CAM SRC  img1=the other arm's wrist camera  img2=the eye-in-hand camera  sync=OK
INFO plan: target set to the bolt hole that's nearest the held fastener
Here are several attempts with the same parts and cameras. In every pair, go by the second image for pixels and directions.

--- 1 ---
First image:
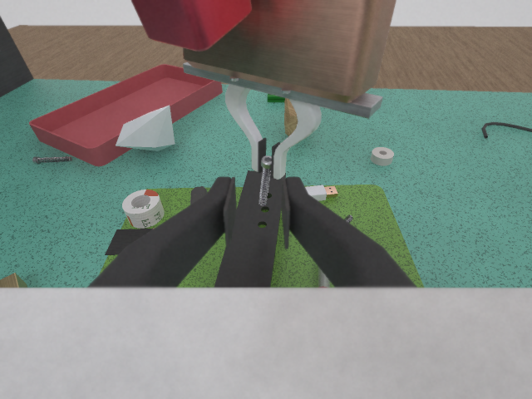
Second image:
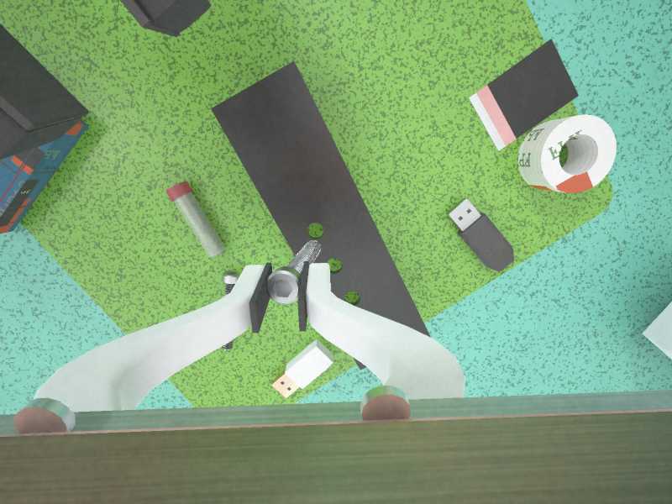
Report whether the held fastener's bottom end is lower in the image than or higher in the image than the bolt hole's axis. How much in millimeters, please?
Lower, 2 mm

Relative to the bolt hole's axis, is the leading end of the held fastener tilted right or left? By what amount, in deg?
Right, 8 deg

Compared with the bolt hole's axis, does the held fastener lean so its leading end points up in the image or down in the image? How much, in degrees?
Up, 1 deg

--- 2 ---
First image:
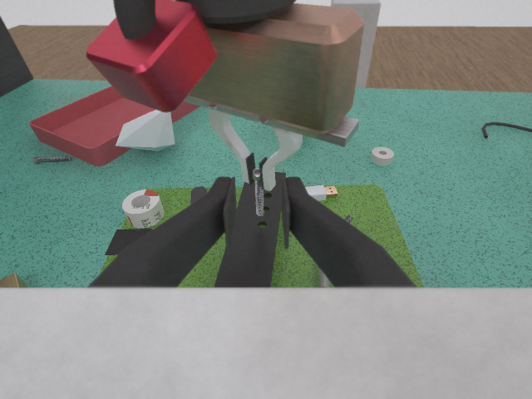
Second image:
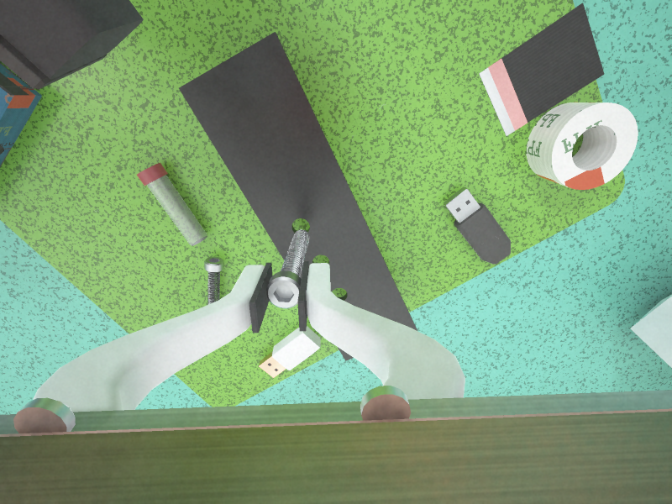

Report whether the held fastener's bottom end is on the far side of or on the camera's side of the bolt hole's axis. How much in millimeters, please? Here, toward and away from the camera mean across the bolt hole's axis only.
Camera's side, 1 mm

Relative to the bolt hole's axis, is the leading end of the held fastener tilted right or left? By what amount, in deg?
Right, 3 deg

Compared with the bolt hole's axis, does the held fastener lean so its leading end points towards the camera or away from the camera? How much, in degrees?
Away, 1 deg

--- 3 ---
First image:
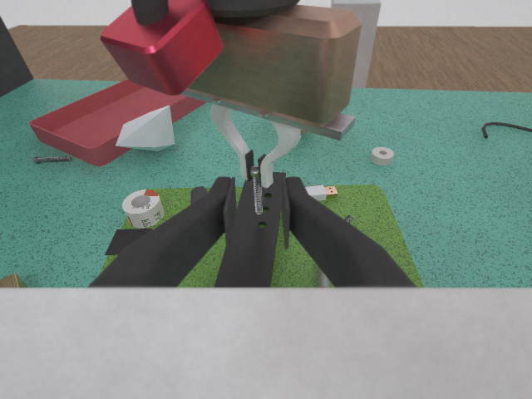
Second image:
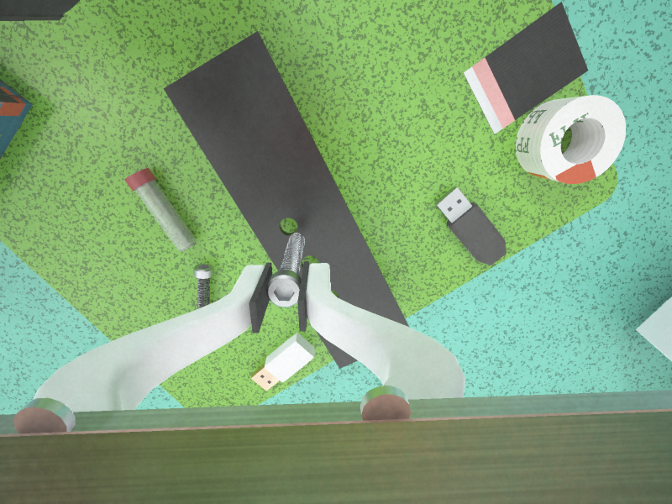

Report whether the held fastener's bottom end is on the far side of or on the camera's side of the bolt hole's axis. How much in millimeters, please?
Far side, 1 mm

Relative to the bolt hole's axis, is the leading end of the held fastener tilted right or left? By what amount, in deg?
0 deg

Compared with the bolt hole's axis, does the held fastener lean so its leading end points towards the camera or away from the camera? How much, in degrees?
0 deg

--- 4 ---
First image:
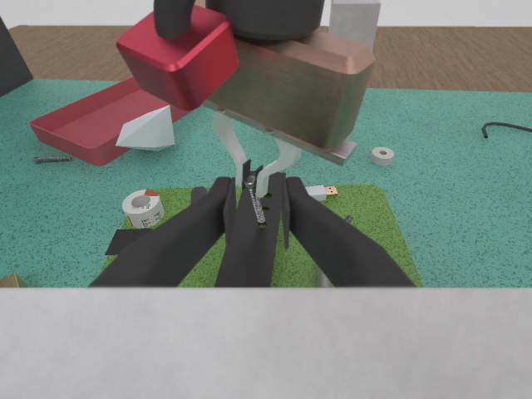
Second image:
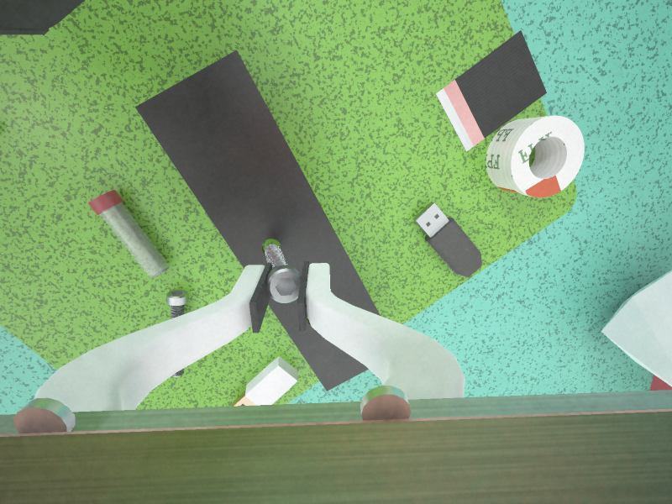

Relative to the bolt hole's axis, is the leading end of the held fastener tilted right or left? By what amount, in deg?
Left, 6 deg

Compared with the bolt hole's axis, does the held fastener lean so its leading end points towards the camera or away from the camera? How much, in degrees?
Away, 6 deg

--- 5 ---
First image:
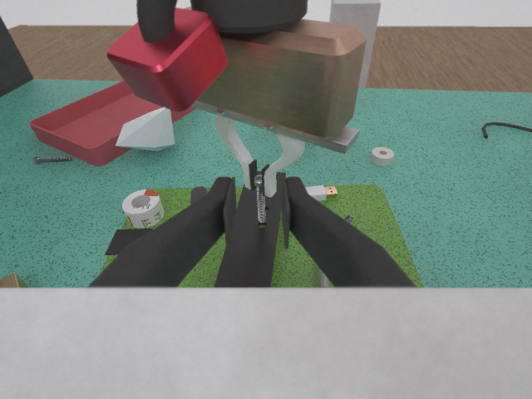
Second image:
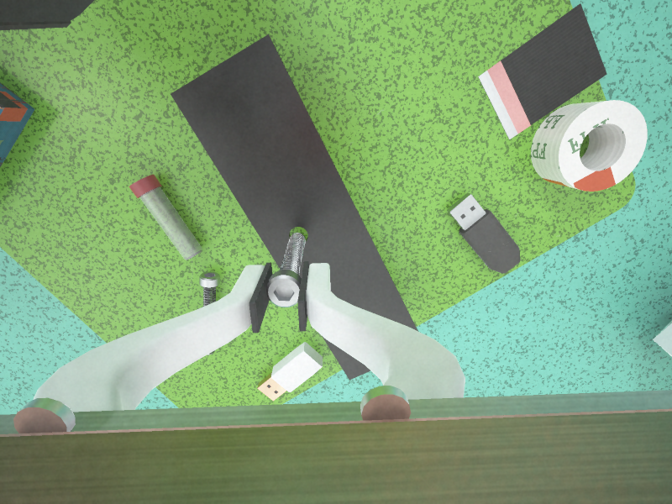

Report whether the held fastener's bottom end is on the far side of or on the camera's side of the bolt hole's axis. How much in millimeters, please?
0 mm

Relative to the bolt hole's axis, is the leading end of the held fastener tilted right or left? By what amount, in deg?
0 deg

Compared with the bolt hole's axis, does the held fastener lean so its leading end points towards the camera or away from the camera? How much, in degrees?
0 deg
